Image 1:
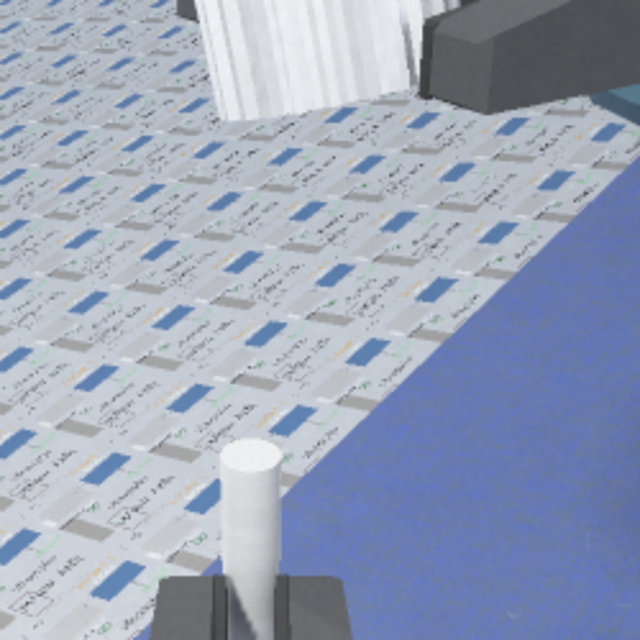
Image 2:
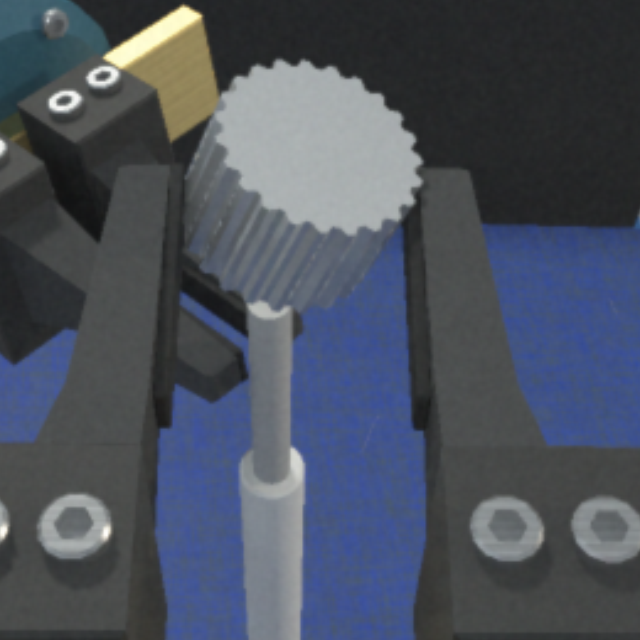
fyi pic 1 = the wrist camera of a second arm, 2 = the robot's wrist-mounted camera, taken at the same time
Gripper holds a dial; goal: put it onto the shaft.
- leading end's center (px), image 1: (342, 90)
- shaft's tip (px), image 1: (250, 455)
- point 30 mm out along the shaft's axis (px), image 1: (250, 163)
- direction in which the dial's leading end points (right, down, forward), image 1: [0.21, 0.88, 0.43]
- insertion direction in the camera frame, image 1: [0.00, 0.76, 0.64]
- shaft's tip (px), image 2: (269, 300)
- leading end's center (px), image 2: (275, 226)
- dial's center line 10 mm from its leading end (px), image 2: (304, 173)
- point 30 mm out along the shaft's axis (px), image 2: (267, 154)
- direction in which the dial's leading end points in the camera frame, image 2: [-0.33, 0.54, 0.77]
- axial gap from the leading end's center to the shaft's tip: 32.6 mm
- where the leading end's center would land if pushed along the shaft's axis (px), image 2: (277, 382)
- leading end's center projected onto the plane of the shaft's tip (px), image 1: (329, 402)
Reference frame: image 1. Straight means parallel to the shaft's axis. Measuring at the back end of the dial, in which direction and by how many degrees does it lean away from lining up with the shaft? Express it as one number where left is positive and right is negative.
+12.3°
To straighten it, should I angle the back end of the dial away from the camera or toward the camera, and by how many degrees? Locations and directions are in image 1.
Toward the camera, 13.8 degrees
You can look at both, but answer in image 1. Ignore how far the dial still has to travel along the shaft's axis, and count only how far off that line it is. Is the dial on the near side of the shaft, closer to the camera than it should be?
No
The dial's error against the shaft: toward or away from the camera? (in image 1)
Away
